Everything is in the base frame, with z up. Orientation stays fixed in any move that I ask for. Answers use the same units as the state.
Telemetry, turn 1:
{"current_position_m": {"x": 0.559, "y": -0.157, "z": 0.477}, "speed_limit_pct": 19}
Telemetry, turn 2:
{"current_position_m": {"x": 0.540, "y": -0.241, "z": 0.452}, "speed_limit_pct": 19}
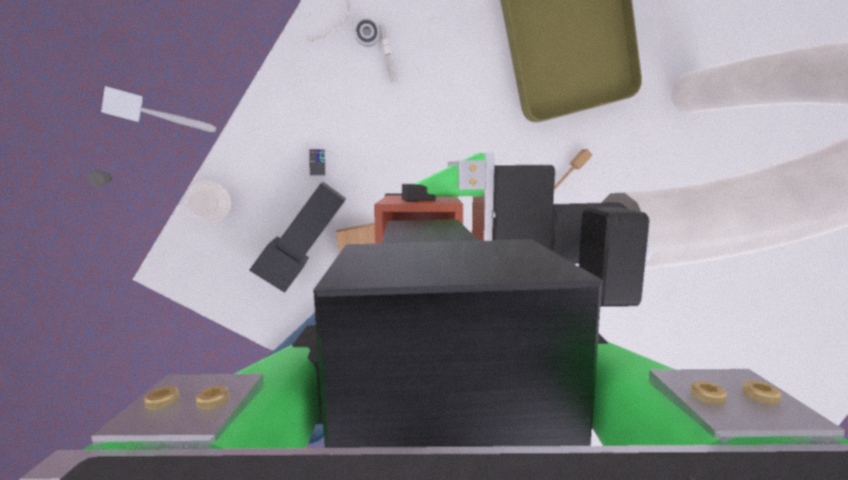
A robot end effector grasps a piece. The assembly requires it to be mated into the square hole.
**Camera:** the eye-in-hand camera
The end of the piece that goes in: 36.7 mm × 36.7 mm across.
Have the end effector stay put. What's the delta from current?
{"x": 0.000, "y": 0.000, "z": 0.000}

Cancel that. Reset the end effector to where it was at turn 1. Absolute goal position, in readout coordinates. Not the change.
{"x": 0.559, "y": -0.157, "z": 0.477}
